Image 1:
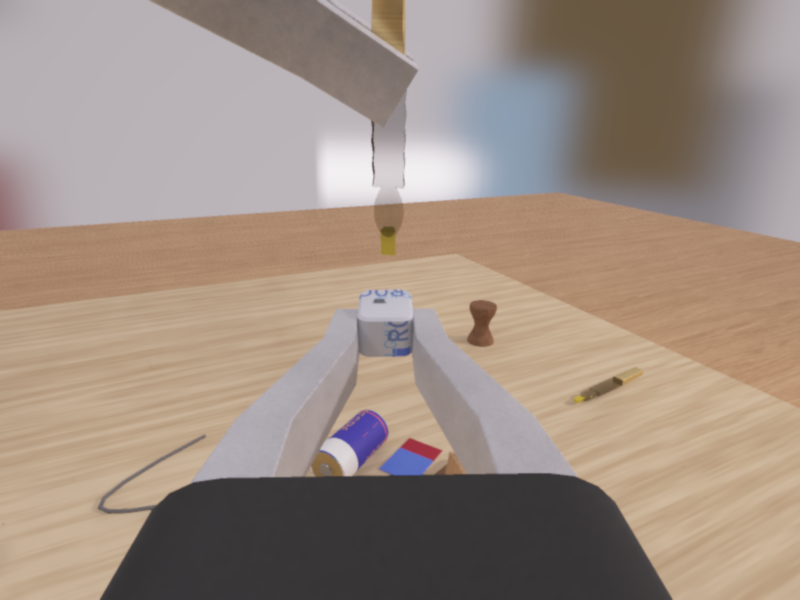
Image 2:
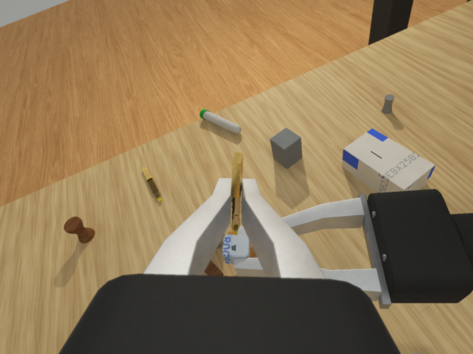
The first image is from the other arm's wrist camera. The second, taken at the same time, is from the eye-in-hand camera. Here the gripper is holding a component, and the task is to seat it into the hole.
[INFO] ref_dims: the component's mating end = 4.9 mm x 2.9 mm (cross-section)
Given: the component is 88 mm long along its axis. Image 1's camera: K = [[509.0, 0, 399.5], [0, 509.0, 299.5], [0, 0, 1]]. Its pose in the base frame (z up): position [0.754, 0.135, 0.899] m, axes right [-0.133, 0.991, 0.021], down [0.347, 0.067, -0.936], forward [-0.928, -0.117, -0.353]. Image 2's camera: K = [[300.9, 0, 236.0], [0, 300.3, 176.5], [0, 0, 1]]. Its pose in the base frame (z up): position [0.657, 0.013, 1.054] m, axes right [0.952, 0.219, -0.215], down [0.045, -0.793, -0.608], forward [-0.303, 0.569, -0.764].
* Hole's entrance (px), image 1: x=378, y=300
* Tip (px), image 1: x=388, y=253
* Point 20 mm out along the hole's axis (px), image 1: x=378, y=250
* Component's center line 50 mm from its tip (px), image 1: x=388, y=98
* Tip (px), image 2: x=235, y=232
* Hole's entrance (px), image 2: x=233, y=247
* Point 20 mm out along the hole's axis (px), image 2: x=232, y=237
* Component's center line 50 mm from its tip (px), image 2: x=236, y=197
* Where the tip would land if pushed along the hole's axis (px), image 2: x=237, y=243
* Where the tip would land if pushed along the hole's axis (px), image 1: x=388, y=304
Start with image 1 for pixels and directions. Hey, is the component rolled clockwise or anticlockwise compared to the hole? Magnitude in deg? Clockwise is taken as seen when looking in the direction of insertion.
Hard to tell from this view: somewhere between 32° clockwise and 1° anticlockwise. I'd look again from closer, or from another side.
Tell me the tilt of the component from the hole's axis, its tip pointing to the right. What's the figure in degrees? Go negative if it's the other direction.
0
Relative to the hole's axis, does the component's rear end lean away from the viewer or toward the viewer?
Toward
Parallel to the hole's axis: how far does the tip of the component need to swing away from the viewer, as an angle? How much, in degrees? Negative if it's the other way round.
-4
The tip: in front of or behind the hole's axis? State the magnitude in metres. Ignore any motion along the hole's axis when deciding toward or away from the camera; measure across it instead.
In front, 0.0025 m
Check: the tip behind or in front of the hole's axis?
In front
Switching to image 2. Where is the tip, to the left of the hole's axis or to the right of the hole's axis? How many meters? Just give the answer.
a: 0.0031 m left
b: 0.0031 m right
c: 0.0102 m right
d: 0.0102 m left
b
